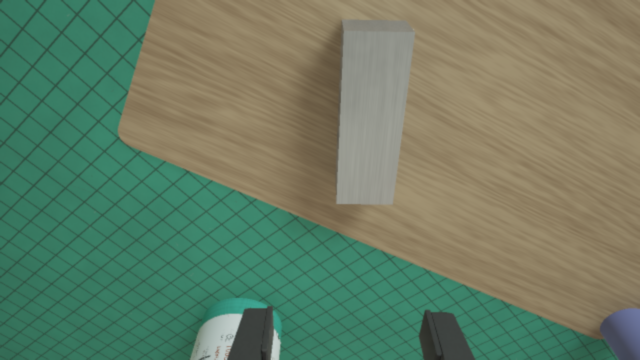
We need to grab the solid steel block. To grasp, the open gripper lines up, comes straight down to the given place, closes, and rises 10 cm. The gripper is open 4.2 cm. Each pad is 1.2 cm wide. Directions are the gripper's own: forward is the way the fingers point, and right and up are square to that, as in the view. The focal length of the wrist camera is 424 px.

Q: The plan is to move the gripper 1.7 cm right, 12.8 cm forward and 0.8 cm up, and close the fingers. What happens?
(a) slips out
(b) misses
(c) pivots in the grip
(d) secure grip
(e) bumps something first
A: d

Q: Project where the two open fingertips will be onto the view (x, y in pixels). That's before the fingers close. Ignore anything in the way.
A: (329, 114) and (409, 116)

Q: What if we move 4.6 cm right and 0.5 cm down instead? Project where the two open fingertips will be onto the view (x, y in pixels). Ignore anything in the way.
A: (434, 334) and (577, 337)

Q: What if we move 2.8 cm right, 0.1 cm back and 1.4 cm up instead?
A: (377, 289) and (536, 293)

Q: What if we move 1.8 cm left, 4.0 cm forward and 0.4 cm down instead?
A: (234, 238) and (348, 241)
